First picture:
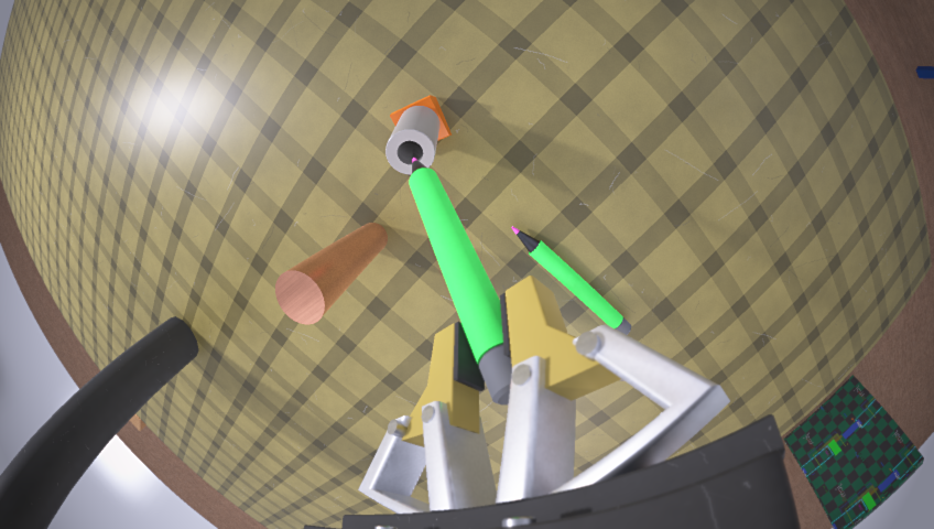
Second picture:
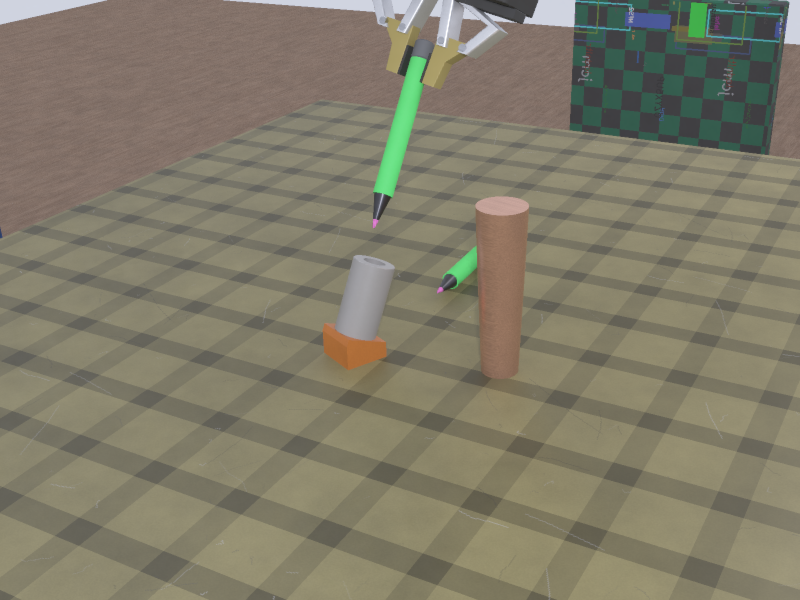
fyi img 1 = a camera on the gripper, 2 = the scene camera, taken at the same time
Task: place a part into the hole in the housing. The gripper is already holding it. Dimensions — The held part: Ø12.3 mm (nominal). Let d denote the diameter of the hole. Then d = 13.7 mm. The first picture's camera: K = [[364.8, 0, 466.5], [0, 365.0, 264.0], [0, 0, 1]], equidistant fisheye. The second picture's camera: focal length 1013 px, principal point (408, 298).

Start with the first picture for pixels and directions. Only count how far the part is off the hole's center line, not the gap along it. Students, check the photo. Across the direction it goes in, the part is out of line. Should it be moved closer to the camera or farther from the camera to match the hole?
Farther

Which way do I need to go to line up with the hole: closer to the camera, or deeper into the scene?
Deeper into the scene.

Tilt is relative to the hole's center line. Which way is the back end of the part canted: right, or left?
It's canted right.

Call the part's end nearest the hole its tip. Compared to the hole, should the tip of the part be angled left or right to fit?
Right.

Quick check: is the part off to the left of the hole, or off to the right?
It's off to the right.

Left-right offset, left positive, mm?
-2.7 mm

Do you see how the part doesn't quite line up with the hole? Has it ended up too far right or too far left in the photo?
It's ended up too far right.
